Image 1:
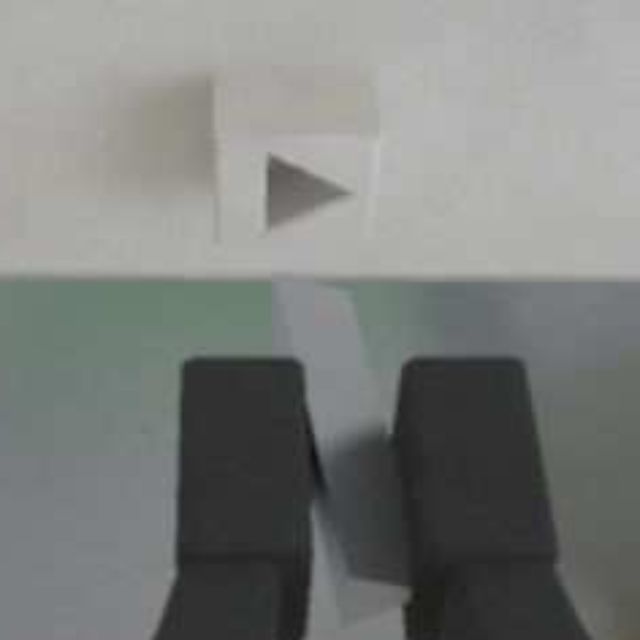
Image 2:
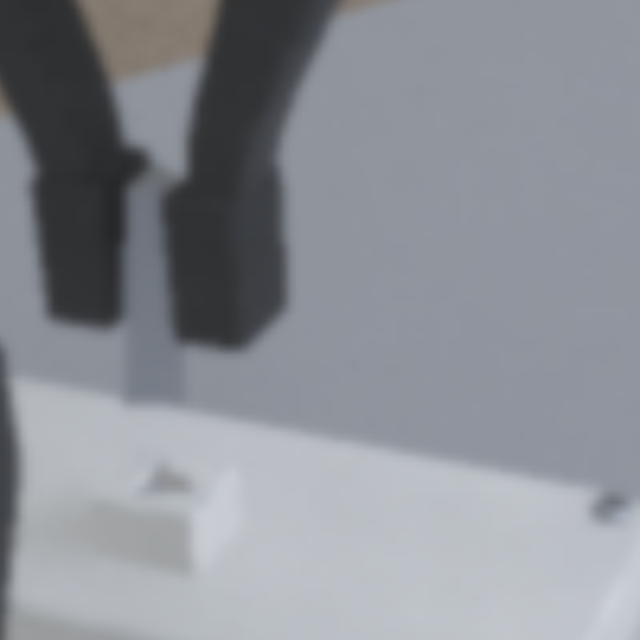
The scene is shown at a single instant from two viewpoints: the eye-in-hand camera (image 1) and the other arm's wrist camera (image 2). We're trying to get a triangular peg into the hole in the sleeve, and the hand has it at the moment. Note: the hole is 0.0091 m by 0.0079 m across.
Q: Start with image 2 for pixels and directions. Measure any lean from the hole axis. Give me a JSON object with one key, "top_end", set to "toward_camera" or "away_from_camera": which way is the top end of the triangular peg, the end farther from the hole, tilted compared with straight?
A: {"top_end": "toward_camera"}
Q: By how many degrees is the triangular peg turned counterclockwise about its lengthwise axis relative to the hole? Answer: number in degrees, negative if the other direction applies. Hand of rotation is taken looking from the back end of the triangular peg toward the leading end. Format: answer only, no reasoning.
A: 0
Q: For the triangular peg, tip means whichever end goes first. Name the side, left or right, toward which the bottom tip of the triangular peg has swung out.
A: left
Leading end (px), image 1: x=298, y=297
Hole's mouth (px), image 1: x=294, y=195
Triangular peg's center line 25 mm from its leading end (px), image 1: x=360, y=543
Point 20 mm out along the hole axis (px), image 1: x=301, y=358
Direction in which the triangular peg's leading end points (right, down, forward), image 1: [-0.15, -0.80, 0.58]
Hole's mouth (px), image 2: x=163, y=480
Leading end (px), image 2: x=153, y=395
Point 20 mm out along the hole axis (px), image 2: x=149, y=341
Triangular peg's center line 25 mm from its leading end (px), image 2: x=159, y=217
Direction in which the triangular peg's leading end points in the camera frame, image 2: [-0.06, 0.80, 0.60]
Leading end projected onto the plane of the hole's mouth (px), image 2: x=161, y=482
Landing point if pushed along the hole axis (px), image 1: x=294, y=198
